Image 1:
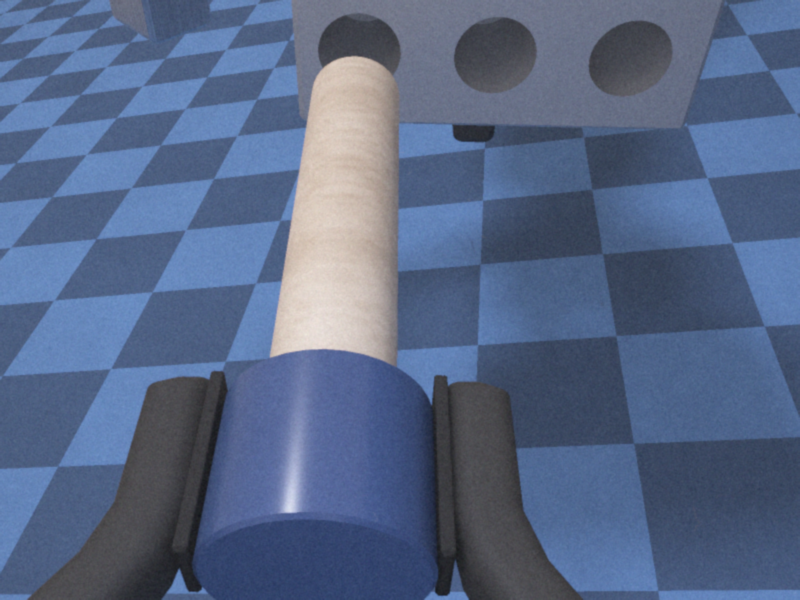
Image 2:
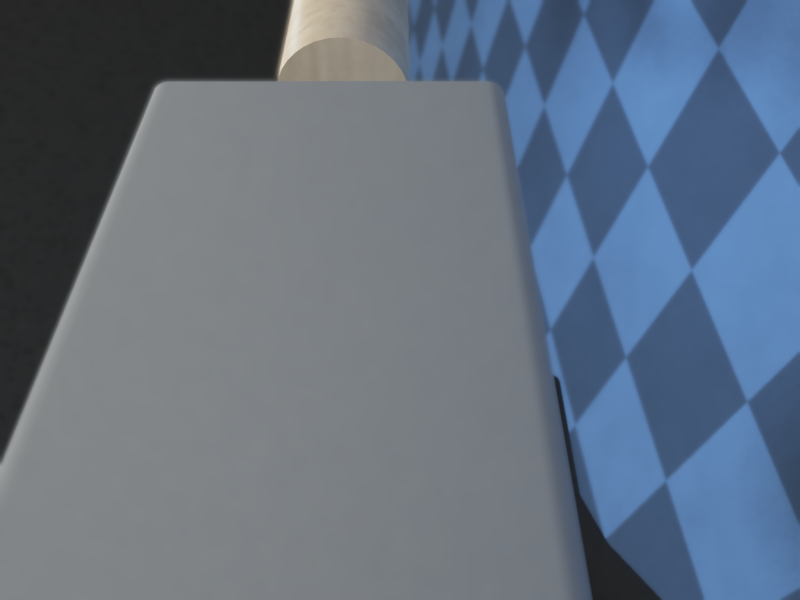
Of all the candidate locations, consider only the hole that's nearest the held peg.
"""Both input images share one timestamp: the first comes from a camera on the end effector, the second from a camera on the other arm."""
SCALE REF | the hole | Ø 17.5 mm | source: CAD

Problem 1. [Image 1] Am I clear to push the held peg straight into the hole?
Yes. It's lined up and straight, so push it straight in.
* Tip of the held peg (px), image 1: (355, 96)
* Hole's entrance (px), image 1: (359, 53)
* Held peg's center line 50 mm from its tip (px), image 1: (341, 270)
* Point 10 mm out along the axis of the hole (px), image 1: (357, 77)
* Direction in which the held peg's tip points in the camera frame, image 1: [0.00, -0.71, 0.71]
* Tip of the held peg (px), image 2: (342, 99)
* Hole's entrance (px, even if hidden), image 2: (335, 185)
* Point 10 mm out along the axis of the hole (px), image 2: (339, 134)
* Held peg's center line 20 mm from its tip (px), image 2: (349, 25)
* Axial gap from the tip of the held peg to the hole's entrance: 18 mm
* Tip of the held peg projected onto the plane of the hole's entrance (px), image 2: (335, 185)
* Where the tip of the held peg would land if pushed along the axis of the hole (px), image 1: (359, 53)
